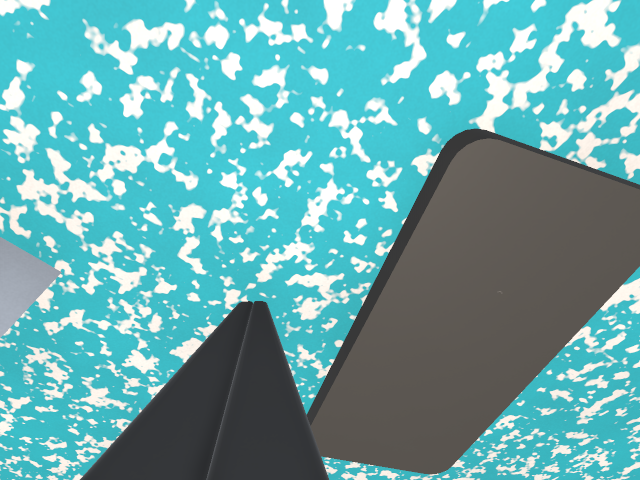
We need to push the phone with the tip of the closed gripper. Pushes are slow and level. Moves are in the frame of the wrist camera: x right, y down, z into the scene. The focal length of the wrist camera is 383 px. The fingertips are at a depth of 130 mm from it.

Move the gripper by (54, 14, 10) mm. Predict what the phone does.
It slides along with almost no turn.
